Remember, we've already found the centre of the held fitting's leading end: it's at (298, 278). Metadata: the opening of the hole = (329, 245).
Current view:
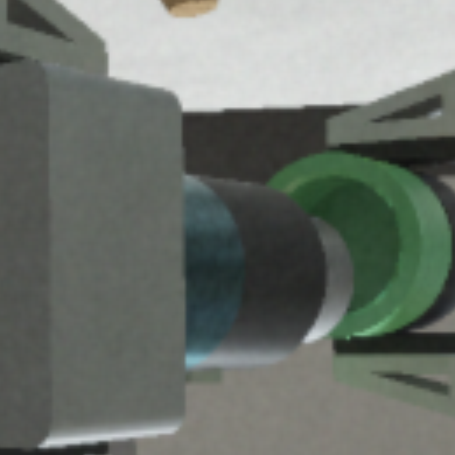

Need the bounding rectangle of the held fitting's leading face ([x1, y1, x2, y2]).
[246, 217, 353, 339]
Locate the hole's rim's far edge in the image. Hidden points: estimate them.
(263, 242)
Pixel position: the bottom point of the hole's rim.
(325, 315)
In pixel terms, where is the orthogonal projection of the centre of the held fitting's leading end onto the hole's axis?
(301, 243)
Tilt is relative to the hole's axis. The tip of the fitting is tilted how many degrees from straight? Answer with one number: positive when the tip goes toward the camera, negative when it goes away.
+9°
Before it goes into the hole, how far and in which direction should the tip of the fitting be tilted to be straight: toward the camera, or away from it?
9° away from the camera
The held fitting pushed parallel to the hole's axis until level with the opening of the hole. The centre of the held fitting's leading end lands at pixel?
(326, 279)
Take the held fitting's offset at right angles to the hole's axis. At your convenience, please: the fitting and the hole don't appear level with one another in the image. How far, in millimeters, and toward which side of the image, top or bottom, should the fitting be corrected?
Toward the top, 3.6 mm
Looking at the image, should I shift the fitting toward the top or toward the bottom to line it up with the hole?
Shift it toward the top of the image.
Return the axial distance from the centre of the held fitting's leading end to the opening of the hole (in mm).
7.8 mm
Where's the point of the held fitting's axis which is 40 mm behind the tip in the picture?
(36, 267)
